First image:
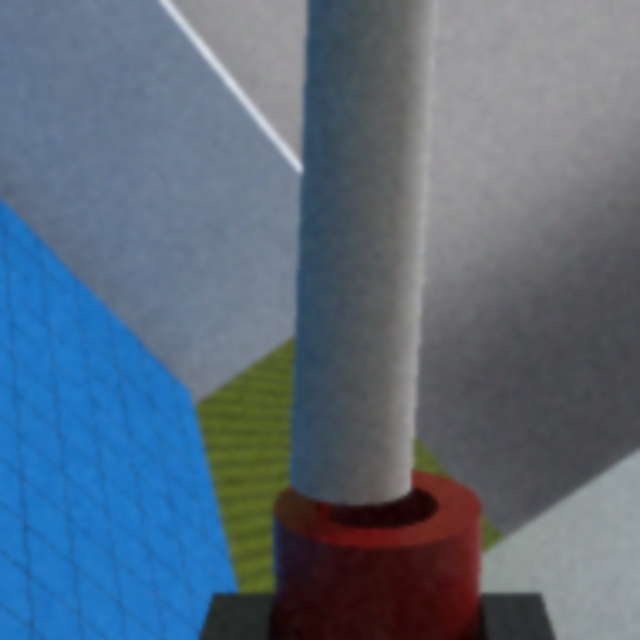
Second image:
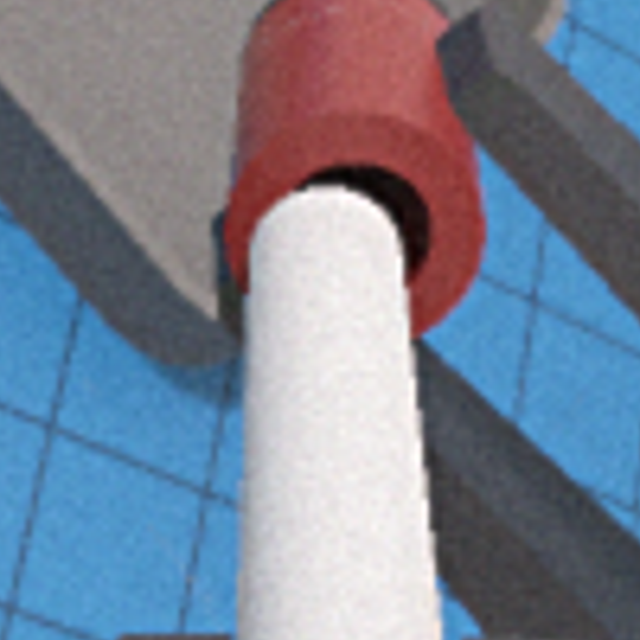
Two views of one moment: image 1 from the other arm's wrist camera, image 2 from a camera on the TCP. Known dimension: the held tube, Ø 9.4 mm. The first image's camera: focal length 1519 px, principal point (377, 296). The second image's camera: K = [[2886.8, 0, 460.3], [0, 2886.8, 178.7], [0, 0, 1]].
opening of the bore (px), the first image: (377, 504)
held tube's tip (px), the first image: (350, 482)
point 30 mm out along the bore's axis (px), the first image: (377, 117)
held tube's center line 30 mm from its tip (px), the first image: (367, 93)
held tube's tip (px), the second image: (325, 259)
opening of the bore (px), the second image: (355, 233)
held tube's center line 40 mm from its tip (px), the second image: (335, 554)
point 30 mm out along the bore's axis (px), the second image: (357, 460)
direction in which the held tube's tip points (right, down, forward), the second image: [-0.06, -0.33, 0.94]
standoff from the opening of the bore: 2 mm
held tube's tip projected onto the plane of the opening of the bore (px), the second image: (325, 249)
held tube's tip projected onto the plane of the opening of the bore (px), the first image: (350, 502)
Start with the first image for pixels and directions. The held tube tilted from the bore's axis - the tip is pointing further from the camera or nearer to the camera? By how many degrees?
nearer, 1 degree
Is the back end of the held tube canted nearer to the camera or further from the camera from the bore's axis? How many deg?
further, 1 degree
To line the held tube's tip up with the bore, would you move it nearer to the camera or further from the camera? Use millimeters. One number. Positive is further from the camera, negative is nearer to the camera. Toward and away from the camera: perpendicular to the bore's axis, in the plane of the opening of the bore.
0
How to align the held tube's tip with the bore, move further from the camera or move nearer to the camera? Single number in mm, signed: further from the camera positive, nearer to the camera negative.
0
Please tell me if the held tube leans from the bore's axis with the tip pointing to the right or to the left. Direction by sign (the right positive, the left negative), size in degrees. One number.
-3
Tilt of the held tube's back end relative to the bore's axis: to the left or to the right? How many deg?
right, 3 degrees
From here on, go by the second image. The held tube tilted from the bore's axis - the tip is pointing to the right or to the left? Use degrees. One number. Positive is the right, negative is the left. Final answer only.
-1
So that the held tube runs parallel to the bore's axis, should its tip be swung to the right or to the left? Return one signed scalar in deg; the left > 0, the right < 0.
-1
